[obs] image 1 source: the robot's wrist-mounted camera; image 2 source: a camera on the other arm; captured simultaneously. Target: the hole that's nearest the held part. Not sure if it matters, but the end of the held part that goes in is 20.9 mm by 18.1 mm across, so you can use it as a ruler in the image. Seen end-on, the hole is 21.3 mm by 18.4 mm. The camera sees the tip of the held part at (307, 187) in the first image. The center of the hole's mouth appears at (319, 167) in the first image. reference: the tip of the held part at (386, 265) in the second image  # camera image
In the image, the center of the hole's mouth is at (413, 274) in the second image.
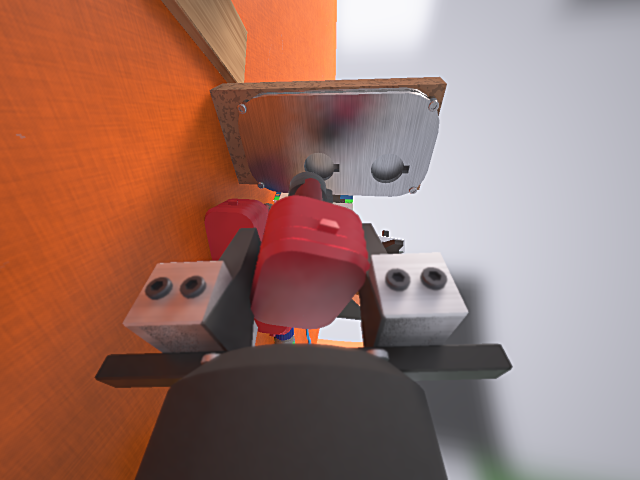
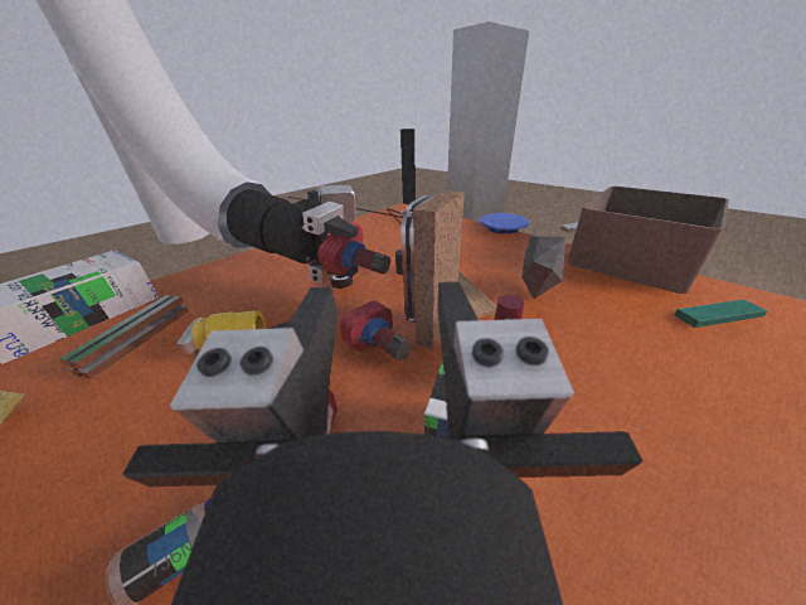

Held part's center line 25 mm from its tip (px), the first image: (306, 220)
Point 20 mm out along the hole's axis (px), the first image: (313, 185)
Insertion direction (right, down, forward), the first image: [0.15, -0.68, 0.71]
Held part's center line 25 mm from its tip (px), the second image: (363, 257)
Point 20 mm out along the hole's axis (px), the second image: (393, 269)
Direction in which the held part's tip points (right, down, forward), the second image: [0.89, 0.34, -0.30]
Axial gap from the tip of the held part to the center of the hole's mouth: 31.3 mm
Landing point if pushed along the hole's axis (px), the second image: (416, 271)
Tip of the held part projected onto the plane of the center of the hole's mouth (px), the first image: (317, 159)

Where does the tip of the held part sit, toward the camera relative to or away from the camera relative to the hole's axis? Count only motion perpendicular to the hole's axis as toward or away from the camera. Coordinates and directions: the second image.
Away

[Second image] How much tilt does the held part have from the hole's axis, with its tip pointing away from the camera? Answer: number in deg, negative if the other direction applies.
7

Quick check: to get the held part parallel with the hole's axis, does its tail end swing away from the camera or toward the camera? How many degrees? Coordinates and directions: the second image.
7° away

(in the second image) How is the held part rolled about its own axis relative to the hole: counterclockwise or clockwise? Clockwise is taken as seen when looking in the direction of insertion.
Clockwise

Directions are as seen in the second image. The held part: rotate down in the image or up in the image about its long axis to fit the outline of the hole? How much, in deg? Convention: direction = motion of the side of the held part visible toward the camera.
22° up

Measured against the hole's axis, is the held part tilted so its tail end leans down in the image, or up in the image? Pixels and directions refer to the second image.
Up

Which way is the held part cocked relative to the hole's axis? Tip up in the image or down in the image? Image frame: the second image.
Down

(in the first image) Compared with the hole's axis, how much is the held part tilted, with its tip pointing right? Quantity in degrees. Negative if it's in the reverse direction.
-9
